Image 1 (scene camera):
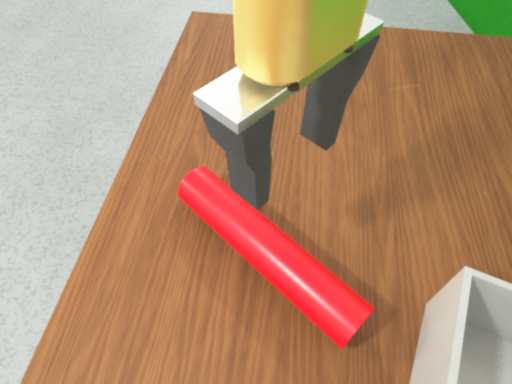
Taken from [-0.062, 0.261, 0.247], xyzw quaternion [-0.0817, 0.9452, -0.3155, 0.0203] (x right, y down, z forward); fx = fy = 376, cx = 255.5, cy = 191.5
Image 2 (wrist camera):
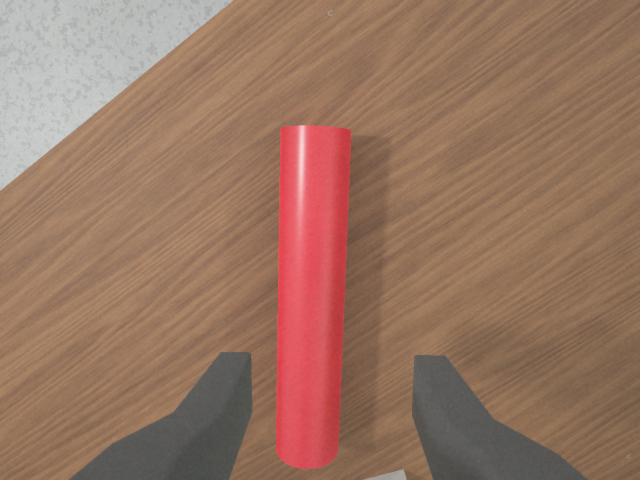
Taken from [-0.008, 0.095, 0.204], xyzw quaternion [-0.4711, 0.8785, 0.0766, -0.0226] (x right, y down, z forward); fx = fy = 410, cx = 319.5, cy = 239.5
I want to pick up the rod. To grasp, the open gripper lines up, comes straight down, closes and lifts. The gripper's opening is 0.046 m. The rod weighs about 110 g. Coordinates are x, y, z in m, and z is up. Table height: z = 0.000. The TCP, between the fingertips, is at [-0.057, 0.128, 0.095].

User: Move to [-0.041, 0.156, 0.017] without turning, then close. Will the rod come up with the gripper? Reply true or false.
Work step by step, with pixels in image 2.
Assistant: Open fingertips: [217, 304] and [313, 305]
Their height above the table: 0.017 m
Way in: a finger hits the rod at [311, 296].
Answer: false

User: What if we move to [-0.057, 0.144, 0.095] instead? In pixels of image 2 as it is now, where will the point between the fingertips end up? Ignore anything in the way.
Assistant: [285, 412]

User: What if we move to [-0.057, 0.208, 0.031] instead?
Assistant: [187, 402]

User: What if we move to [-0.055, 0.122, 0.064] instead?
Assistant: [341, 326]

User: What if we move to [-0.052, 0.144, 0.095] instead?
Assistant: [275, 398]
